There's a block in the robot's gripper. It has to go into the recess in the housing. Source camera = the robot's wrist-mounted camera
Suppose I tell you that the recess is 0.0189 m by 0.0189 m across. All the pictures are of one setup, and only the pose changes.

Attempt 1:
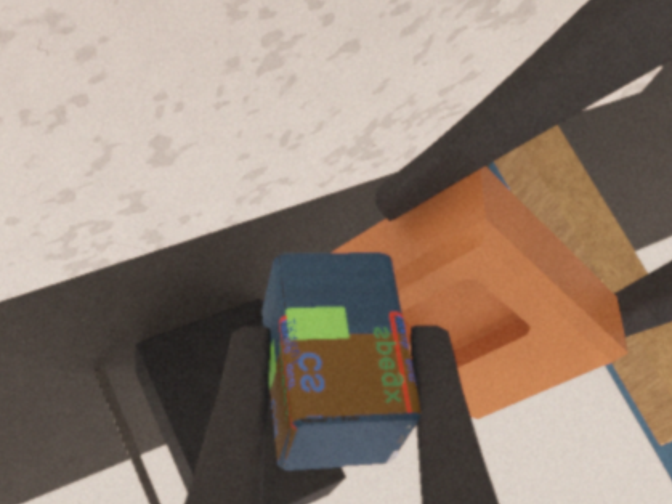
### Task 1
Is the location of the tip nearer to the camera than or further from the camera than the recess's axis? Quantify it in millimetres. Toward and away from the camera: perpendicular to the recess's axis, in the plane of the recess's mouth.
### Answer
Nearer, 21.7 mm
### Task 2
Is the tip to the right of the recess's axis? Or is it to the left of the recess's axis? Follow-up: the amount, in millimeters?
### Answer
Left, 21.5 mm
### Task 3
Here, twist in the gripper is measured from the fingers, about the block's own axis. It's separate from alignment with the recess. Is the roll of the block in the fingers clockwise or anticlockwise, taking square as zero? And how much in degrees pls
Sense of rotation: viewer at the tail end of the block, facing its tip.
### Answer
Clockwise, 11 deg
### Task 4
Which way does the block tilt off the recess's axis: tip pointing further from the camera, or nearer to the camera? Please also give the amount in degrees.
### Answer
Nearer, 11 deg

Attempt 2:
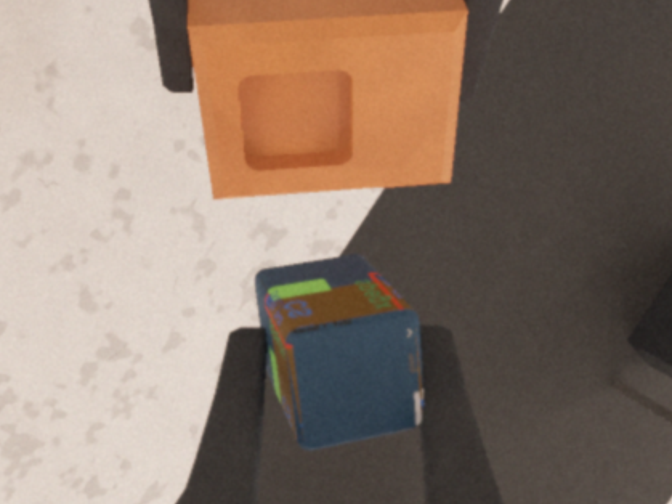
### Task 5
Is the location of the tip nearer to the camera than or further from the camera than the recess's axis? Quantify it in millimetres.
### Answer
Further, 12.1 mm
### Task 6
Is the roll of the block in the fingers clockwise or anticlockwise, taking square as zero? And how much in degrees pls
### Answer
Anticlockwise, 5 deg
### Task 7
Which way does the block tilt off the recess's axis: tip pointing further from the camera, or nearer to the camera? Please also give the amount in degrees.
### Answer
Further, 24 deg
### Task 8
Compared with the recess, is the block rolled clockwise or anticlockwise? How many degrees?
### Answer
0 deg

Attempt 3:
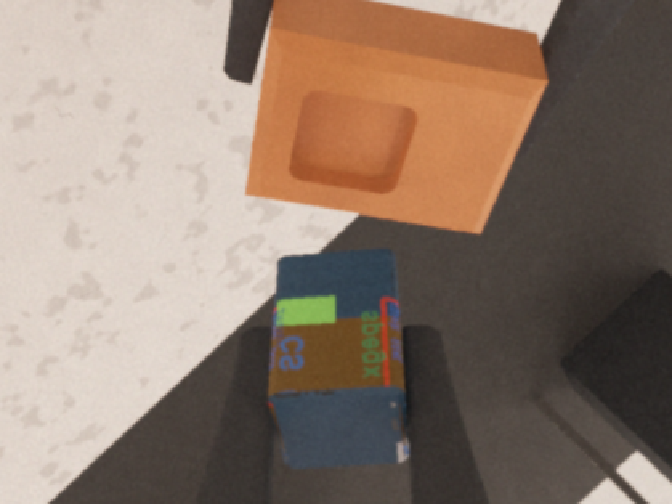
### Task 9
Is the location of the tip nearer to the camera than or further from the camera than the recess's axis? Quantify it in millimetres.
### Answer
Further, 5.5 mm
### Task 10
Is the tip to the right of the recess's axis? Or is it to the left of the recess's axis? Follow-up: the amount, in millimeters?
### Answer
Left, 1.1 mm
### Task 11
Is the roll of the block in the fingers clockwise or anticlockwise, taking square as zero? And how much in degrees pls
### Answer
Anticlockwise, 5 deg
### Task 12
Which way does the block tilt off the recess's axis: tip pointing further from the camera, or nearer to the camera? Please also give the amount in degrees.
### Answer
Further, 2 deg
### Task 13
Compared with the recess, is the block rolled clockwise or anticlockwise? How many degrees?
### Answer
Anticlockwise, 17 deg

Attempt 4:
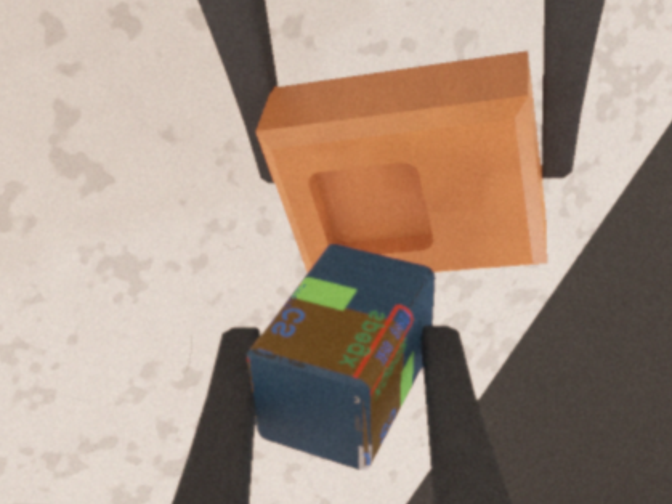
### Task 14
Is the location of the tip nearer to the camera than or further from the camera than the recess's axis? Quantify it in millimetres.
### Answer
Nearer, 2.6 mm
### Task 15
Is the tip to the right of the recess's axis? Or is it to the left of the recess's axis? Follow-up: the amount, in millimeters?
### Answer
Right, 3.9 mm
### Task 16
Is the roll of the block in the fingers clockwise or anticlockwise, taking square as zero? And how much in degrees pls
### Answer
Anticlockwise, 1 deg
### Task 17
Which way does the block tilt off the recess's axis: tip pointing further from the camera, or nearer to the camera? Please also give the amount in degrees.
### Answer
Further, 3 deg
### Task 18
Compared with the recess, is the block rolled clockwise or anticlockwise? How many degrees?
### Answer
Clockwise, 11 deg

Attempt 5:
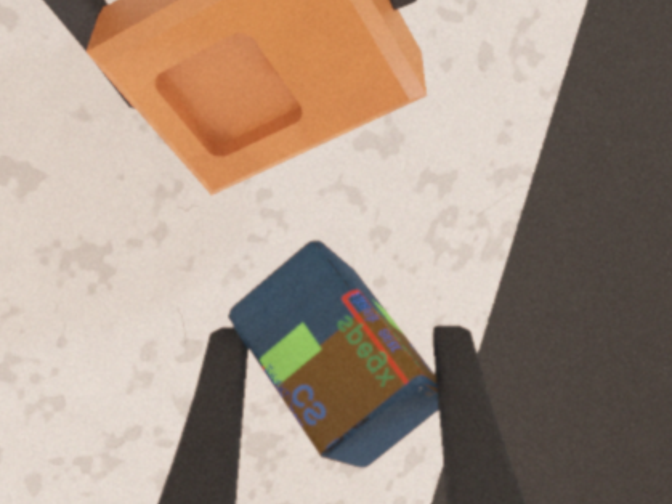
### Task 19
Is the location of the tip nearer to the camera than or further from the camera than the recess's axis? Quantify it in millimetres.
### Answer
Further, 8.9 mm
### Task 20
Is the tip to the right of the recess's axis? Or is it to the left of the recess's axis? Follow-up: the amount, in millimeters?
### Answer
Right, 12.3 mm
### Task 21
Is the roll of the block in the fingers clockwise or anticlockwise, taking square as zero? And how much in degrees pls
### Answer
Anticlockwise, 25 deg
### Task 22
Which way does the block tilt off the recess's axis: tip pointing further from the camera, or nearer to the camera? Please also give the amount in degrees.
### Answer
Nearer, 8 deg
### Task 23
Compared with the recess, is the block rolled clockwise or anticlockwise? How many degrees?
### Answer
Clockwise, 1 deg

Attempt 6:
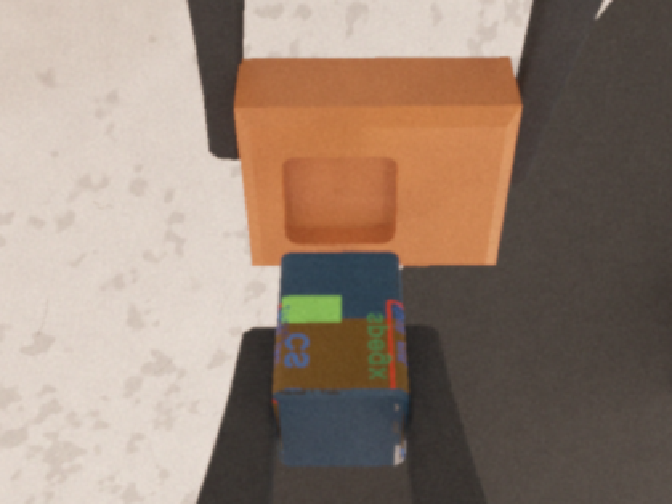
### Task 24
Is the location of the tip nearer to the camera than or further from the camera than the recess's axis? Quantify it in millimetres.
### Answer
0.0 mm
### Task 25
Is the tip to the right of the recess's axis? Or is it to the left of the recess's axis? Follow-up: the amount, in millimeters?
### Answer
0.0 mm
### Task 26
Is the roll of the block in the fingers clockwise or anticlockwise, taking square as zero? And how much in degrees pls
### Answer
0 deg
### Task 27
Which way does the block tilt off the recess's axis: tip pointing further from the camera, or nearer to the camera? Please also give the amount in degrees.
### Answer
0 deg
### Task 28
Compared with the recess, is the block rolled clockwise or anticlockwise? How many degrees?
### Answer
0 deg

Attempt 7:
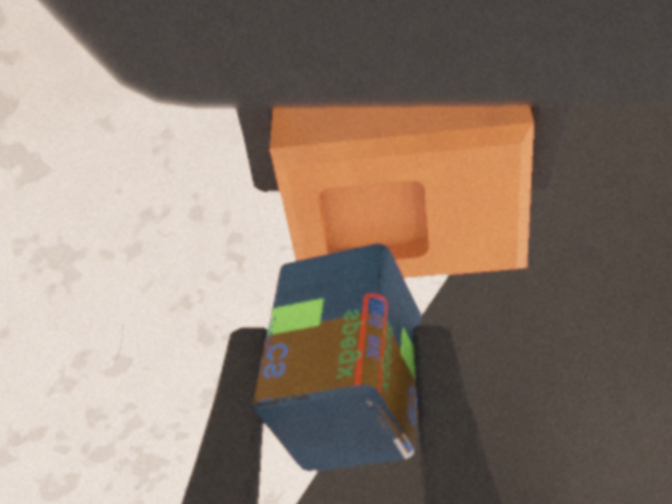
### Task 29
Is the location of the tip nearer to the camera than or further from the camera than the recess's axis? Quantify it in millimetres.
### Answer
Nearer, 11.8 mm
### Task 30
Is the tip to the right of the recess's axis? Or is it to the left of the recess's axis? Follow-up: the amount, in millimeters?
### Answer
Left, 4.1 mm
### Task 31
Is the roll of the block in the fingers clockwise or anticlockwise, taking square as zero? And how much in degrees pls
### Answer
Anticlockwise, 22 deg
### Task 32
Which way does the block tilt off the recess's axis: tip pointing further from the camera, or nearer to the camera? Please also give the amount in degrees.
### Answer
Nearer, 1 deg
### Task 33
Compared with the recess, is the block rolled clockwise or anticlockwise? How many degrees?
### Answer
Anticlockwise, 15 deg

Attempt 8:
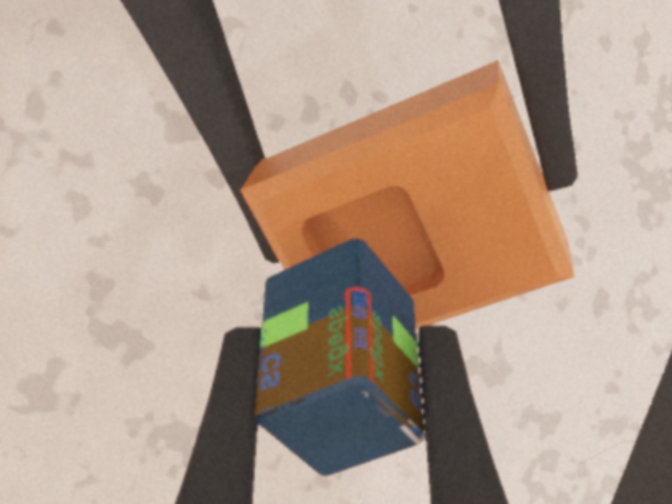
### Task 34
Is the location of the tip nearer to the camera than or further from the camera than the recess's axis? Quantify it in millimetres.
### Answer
Further, 1.3 mm
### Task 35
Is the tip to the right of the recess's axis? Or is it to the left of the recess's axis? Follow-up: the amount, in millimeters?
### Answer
Left, 3.3 mm
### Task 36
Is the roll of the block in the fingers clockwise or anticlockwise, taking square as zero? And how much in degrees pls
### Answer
Anticlockwise, 32 deg
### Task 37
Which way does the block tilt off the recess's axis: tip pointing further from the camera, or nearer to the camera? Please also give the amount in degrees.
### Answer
Nearer, 16 deg
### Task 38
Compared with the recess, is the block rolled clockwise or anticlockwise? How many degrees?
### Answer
Anticlockwise, 5 deg
